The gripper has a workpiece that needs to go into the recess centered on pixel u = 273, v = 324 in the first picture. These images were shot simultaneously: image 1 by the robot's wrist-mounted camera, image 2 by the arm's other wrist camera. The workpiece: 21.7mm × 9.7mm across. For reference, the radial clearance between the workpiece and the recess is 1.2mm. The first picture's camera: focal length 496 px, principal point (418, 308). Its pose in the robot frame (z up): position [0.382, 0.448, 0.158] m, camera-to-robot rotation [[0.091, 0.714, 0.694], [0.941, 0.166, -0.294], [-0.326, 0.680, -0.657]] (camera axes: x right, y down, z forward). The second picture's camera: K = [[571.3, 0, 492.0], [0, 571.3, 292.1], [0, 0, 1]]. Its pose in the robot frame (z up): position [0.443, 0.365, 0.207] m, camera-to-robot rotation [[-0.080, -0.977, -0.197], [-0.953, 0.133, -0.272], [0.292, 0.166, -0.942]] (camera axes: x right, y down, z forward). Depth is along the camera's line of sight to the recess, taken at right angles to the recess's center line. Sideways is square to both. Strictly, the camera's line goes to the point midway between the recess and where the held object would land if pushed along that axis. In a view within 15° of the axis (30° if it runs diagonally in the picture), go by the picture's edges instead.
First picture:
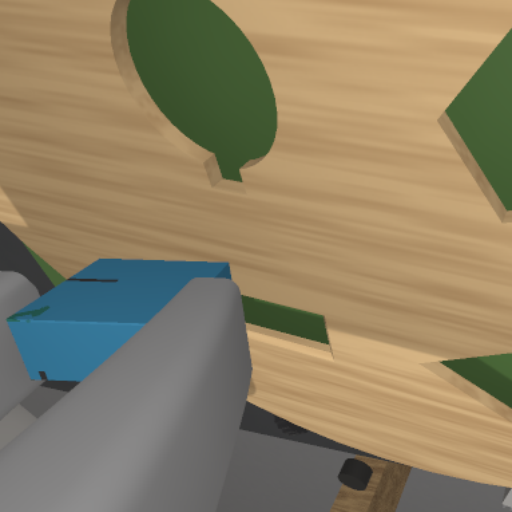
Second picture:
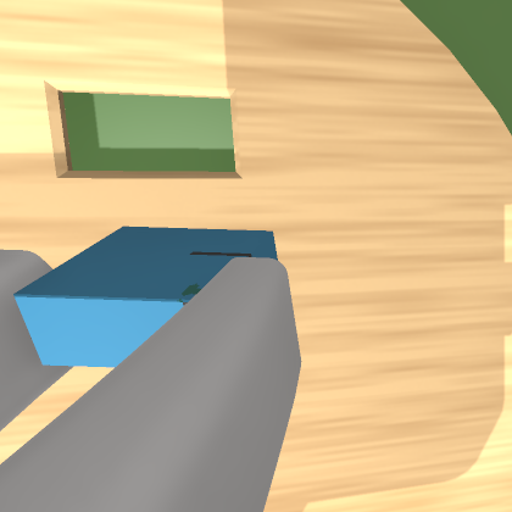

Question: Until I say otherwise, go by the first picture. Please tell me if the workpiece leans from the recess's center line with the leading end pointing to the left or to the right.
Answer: Left

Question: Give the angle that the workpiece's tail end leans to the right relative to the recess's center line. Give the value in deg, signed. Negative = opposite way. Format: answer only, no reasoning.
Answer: 2

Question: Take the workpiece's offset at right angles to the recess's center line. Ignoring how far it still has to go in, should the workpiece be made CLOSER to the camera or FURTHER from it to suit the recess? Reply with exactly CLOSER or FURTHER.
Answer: FURTHER

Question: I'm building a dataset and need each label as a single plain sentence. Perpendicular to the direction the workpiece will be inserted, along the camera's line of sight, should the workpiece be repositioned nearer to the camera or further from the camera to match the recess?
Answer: It should be repositioned further from the camera.

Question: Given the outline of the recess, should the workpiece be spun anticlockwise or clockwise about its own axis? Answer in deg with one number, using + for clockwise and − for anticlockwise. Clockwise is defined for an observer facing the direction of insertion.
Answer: 1

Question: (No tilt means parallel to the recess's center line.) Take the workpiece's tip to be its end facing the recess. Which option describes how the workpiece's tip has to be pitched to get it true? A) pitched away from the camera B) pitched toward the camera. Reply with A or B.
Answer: B

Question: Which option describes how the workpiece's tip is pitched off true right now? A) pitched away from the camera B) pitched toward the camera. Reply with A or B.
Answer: A
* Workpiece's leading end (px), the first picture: (170, 285)
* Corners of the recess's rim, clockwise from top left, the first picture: (216, 292), (320, 318), (328, 356), (232, 330)
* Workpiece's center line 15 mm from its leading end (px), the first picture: (123, 330)
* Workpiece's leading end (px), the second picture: (205, 258)
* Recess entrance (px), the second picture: (149, 132)
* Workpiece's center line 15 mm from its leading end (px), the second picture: (150, 308)
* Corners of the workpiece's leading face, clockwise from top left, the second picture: (123, 225), (273, 230), (283, 289), (141, 285)
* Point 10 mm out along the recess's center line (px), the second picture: (129, 125)
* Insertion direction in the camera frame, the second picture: [-0.29, -0.17, 0.94]
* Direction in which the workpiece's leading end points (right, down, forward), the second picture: [0.02, -0.47, 0.88]
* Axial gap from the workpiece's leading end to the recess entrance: 1.15 cm
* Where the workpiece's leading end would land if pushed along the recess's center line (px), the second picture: (218, 250)
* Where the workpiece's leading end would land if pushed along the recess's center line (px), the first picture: (211, 245)

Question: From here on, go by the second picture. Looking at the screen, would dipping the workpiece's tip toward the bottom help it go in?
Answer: Yes

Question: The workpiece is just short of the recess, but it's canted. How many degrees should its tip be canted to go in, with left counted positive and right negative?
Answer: +17°

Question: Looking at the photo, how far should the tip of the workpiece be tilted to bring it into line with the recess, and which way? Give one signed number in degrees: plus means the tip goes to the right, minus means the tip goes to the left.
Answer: -17°

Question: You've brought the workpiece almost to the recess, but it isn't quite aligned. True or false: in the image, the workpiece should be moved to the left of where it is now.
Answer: True

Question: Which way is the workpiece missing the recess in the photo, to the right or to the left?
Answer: It's missing it to the right.
